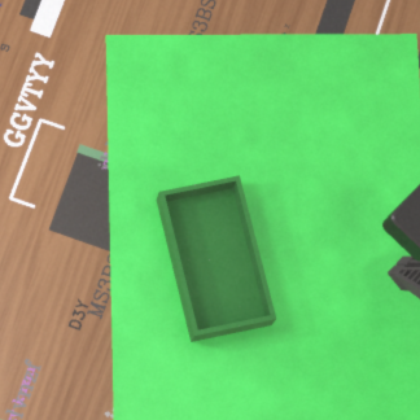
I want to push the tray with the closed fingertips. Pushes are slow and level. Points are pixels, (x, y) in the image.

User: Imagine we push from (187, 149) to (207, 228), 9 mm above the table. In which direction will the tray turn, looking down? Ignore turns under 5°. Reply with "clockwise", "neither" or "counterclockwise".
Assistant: neither
